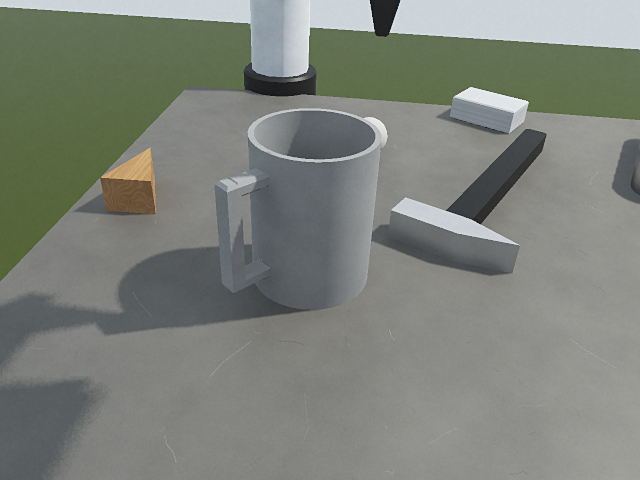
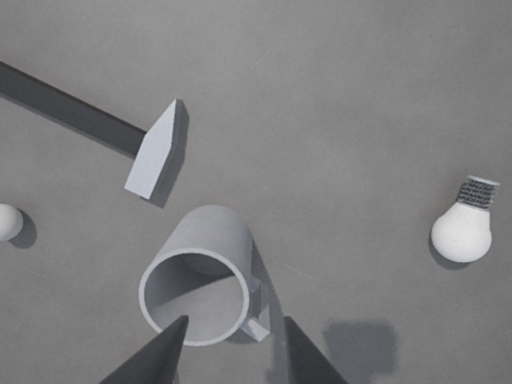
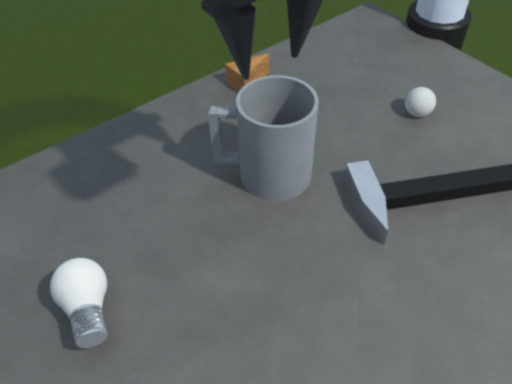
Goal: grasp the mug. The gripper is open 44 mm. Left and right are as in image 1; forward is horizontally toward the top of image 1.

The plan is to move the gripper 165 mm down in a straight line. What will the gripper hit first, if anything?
The mug
